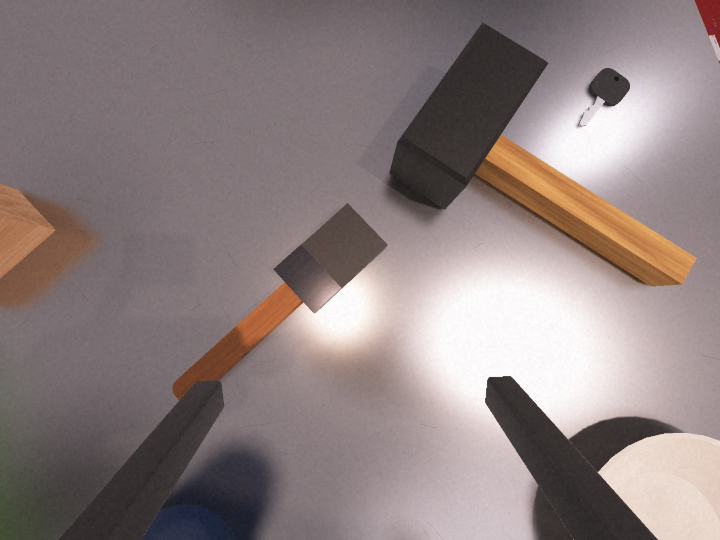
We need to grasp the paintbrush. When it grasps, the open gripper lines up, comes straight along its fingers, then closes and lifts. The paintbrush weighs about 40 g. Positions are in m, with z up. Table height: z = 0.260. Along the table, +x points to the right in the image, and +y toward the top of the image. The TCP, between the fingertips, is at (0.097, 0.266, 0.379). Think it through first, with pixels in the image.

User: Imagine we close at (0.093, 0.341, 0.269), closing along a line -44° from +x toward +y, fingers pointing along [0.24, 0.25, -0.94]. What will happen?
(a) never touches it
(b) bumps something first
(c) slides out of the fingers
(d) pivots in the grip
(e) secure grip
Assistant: Open fingertips: (307, 201) and (392, 282)
Their height above the table: 0.009 m
Way in: clear.
The fingers overlap it by 0.005 m from their tips.
Width at the pads: 0.042 m
Once gripped, the pads press on it head-on.
Weight: about 40 g
Center of mass: (294, 292)
The pads can hold that.
Answer: e
